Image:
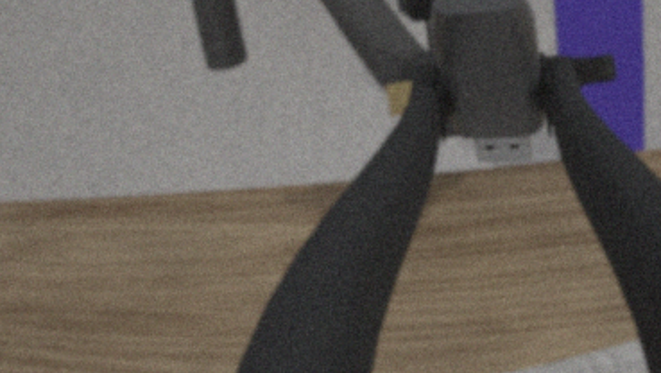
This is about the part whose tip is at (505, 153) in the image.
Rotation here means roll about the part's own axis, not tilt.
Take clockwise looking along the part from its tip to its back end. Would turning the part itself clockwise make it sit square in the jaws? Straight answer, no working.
yes
